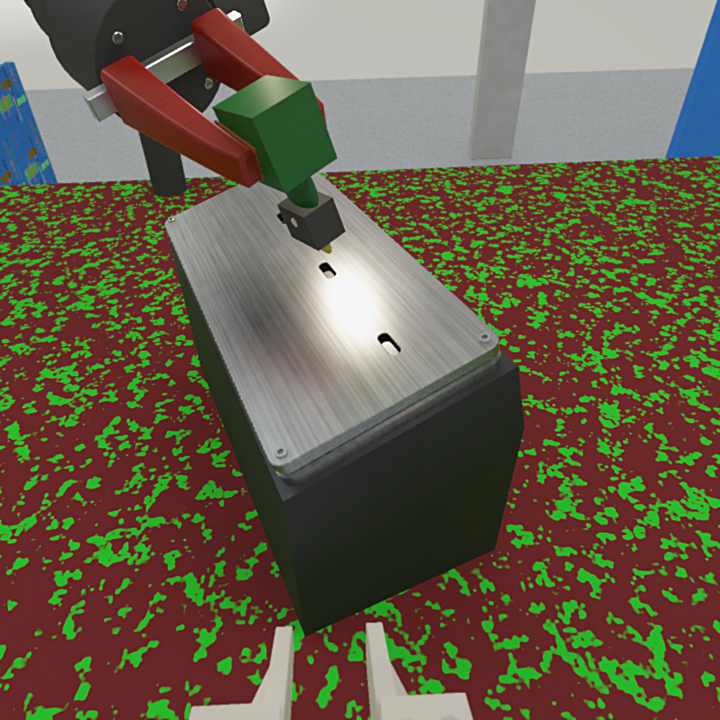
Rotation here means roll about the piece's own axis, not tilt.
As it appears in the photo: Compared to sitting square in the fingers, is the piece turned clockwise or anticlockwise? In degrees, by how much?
Clockwise, 1.9°
